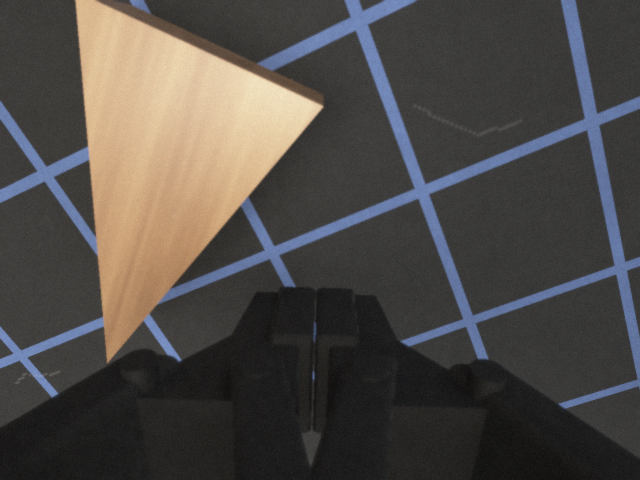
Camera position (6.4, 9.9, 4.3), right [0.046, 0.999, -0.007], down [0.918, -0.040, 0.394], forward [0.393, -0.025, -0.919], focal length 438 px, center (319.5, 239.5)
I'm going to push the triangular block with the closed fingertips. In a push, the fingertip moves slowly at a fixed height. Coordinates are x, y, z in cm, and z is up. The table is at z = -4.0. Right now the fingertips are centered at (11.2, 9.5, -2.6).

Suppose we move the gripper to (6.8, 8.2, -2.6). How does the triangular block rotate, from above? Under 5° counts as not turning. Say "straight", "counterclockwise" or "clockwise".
counterclockwise
